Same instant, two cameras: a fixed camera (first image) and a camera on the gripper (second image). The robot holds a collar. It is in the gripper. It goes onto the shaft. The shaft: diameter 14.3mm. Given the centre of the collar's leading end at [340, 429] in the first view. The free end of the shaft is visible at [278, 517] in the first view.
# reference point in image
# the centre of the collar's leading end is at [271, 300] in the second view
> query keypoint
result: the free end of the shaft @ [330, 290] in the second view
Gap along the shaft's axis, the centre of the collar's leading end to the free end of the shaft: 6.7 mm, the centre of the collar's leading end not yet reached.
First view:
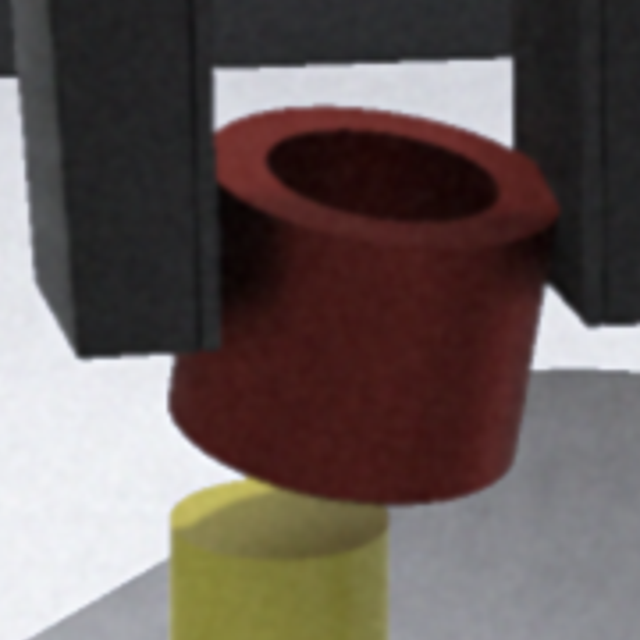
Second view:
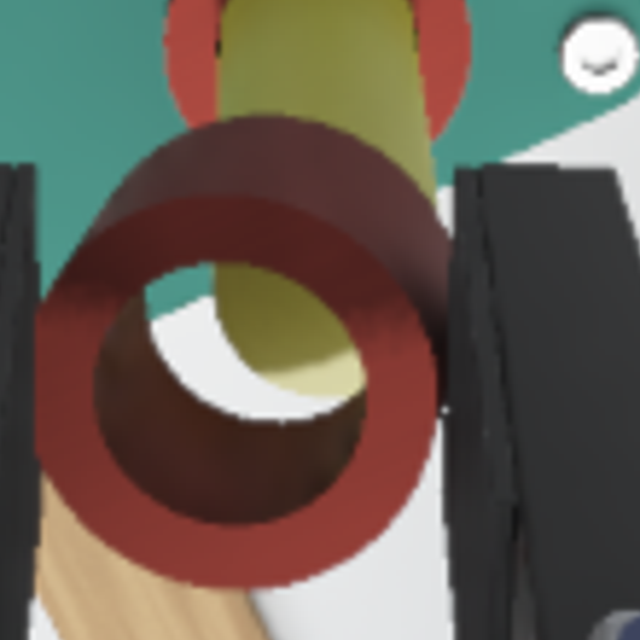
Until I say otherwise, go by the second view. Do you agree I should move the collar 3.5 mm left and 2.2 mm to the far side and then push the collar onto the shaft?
Not yet. That move goes the wrong way. Swing the collar's tail end 8° right and 5° to the far side, pivoting on its leading end. Shift the collar 3.5 mm right and 2.2 mm to the far side. Then slide it straight on.
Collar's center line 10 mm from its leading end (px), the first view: [363, 288]
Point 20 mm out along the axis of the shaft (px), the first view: [278, 227]
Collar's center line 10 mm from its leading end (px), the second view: [248, 352]
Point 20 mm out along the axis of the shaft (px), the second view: [338, 424]
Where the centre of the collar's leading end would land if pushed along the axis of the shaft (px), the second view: [271, 258]
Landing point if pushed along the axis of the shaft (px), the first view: [339, 526]

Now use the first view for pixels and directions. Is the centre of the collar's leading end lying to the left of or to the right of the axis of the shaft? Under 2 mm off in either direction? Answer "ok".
Right
